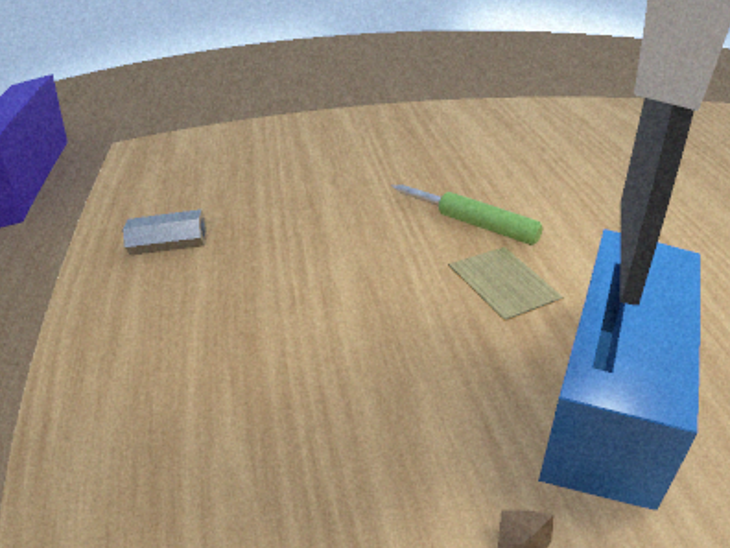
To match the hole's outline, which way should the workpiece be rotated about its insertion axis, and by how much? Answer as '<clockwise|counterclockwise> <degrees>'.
clockwise 6
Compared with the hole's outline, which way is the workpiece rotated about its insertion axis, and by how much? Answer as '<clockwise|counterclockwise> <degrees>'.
counterclockwise 6
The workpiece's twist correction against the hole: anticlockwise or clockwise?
The twist correction is clockwise.
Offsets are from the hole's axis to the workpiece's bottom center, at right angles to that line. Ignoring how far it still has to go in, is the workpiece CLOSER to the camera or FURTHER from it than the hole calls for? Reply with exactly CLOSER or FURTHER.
FURTHER
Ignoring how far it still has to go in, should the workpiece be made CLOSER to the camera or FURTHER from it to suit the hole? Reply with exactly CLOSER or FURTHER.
CLOSER
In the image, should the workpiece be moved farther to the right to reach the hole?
Yes
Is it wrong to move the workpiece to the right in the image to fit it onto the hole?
No
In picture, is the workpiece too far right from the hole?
No
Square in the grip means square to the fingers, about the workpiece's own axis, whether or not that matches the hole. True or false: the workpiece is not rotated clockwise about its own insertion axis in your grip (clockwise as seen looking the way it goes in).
True
